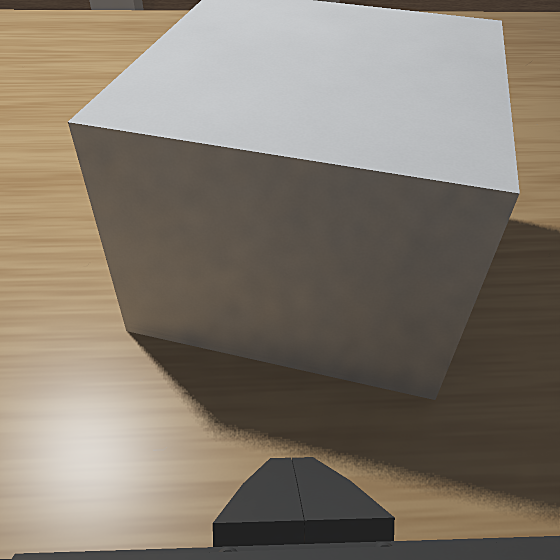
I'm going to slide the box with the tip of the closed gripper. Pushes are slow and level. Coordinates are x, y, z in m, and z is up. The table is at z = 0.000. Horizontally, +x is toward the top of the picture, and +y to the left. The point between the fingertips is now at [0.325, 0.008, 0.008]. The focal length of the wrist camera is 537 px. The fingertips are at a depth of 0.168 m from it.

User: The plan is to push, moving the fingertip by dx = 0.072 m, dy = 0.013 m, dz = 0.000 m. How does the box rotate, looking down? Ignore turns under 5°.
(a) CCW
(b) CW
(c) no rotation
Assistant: b

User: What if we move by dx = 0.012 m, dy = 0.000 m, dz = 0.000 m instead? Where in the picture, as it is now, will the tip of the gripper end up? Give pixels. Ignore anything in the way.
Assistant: [290, 442]

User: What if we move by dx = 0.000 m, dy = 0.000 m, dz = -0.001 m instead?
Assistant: [291, 479]

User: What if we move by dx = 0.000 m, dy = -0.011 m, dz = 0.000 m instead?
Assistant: [326, 478]

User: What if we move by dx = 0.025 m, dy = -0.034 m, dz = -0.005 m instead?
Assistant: [385, 416]
